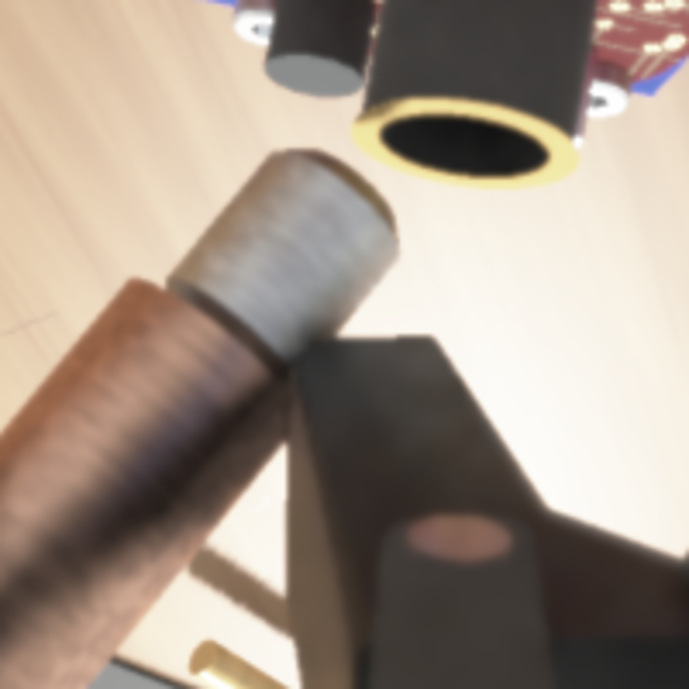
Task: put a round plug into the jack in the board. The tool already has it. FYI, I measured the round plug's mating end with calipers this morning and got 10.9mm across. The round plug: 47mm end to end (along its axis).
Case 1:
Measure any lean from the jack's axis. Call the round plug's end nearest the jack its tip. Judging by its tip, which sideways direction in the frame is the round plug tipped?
Right
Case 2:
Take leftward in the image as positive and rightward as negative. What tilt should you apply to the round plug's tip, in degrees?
28°
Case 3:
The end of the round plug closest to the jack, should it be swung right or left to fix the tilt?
It should be swung left.
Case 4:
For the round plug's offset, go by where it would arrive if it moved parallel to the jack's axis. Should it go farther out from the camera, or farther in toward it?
Farther out from the camera, 2.1 mm.
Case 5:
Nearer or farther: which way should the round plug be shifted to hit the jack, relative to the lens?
Farther
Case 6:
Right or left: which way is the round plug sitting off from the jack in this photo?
left
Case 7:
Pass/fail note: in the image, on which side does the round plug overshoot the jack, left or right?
Left
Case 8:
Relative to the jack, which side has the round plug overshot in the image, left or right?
Left
